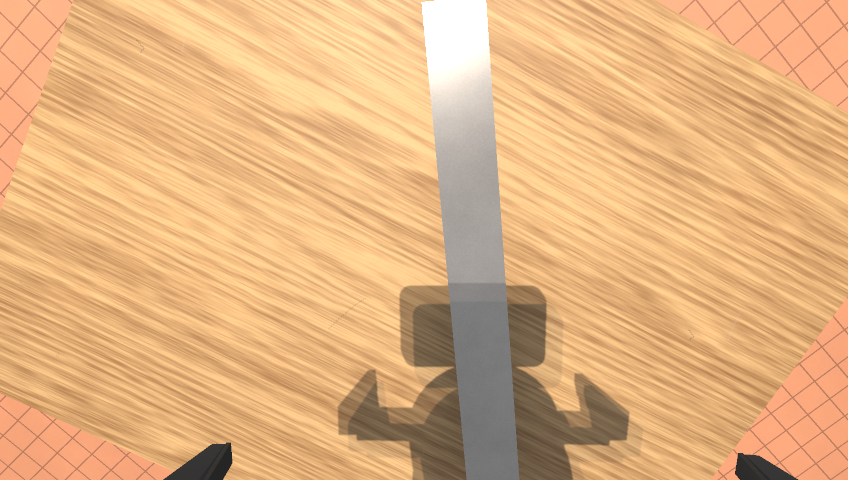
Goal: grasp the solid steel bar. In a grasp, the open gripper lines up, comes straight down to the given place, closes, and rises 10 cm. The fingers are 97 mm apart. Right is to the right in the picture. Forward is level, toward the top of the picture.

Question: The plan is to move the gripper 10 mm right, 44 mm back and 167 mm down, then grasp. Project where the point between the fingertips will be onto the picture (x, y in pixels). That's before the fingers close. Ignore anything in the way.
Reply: [472, 332]

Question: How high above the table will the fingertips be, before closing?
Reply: 13 mm

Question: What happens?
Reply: It swings in the fingers, since they grip too far from its center of mass.

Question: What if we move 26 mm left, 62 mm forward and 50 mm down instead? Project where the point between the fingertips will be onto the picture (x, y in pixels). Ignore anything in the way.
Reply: [369, 123]
